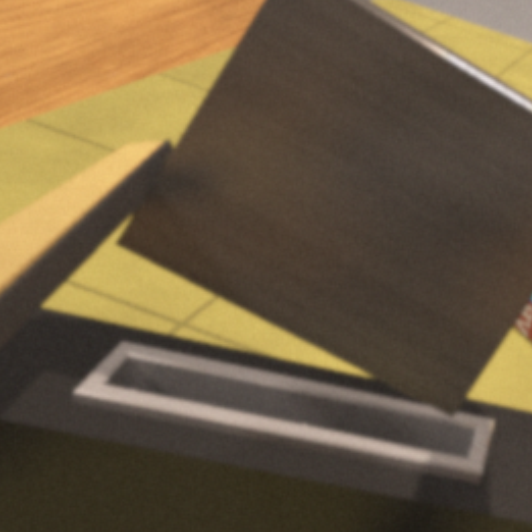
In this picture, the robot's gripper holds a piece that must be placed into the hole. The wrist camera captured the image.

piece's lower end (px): [296, 327]
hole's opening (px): [299, 405]
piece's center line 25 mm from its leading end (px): [371, 210]
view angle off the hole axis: 46°
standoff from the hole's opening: 19 mm
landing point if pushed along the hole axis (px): [280, 411]
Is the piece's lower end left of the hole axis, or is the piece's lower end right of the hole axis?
left
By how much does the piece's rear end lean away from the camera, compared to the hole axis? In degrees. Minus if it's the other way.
4
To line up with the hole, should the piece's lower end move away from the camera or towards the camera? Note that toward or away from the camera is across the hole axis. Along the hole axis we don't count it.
away
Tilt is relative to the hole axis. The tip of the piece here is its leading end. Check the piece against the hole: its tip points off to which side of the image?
Left
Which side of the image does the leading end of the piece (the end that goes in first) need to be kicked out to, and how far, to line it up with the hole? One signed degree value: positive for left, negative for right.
-19°
